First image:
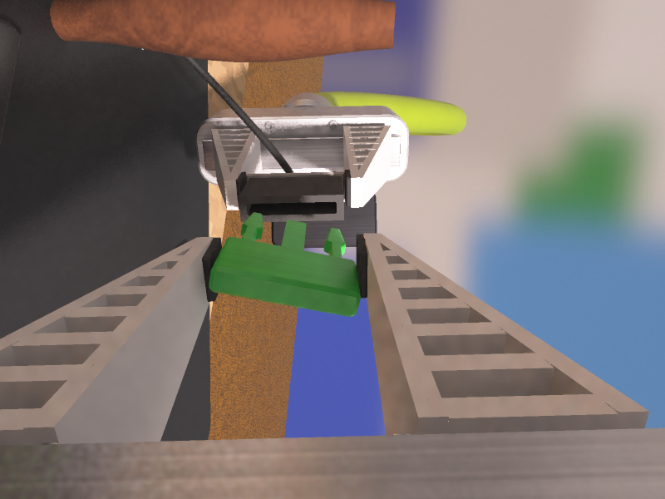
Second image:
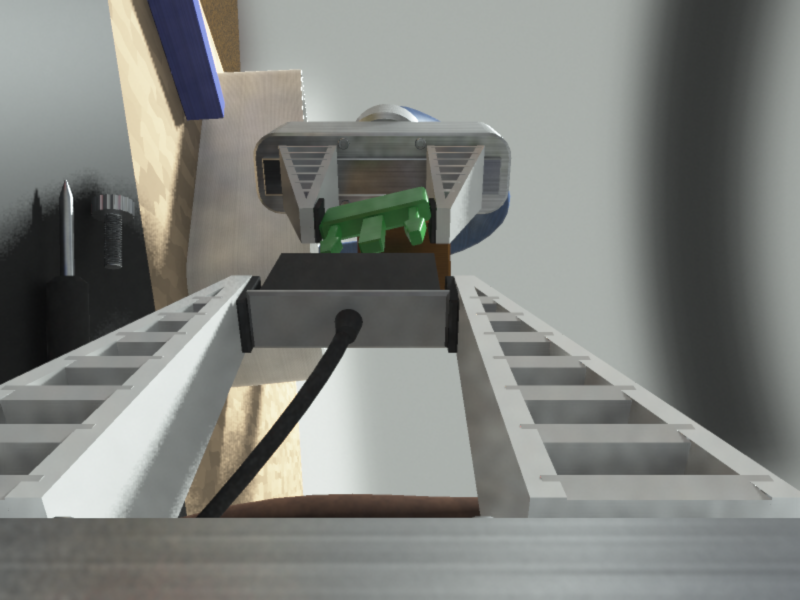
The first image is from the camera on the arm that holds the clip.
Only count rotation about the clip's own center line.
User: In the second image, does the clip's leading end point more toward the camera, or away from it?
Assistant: toward
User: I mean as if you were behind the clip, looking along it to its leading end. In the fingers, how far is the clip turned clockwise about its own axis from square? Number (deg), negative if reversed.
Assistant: 13
